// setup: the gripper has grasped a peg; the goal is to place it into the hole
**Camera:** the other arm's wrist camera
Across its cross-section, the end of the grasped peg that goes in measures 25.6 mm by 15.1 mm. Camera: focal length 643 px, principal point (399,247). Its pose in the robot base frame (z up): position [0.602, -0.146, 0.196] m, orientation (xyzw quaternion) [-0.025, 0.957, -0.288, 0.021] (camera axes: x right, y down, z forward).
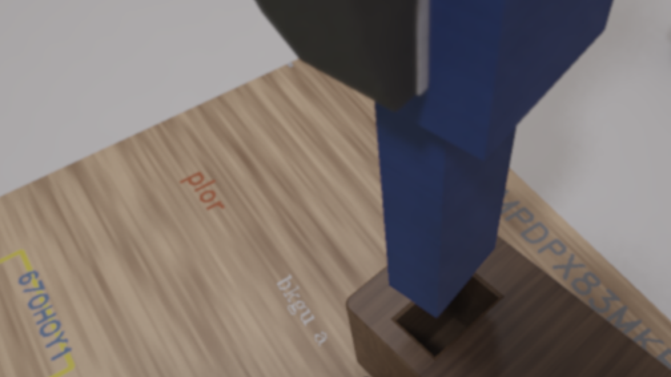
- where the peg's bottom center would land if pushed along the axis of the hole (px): (440,300)
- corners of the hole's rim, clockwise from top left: (395,319), (459,263), (499,296), (435,356)

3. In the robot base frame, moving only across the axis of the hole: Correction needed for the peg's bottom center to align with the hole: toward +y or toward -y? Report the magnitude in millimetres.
2.1 mm +y
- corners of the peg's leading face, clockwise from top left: (448,224), (491,250), (436,315), (392,286)

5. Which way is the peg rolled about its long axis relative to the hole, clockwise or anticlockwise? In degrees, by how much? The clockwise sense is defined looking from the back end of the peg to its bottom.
8 deg anticlockwise

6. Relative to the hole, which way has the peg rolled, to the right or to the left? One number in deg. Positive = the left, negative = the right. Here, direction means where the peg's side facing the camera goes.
-8
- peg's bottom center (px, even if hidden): (442,267)

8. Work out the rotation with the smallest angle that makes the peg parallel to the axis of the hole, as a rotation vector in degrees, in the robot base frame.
[0, 0, 0]

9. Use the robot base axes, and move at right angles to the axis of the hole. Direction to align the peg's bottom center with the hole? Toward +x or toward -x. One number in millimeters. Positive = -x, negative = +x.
2.0
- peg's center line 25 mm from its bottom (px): (446,210)

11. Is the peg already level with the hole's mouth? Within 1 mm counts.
no
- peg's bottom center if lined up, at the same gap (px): (450,275)

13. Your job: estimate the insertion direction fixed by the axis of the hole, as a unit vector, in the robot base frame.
[0.00, 0.00, -1.00]

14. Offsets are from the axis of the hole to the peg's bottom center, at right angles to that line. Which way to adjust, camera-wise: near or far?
Near.

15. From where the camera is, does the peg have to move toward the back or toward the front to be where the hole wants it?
front
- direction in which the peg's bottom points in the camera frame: [0.03, 0.55, 0.84]
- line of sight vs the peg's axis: 31 deg
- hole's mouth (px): (448,307)
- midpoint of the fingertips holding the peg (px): (451,0)

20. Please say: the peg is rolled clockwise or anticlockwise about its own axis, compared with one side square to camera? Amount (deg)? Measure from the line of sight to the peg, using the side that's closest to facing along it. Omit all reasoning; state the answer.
33 deg clockwise
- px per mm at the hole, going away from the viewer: 3.2
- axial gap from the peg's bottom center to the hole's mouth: 17.4 mm
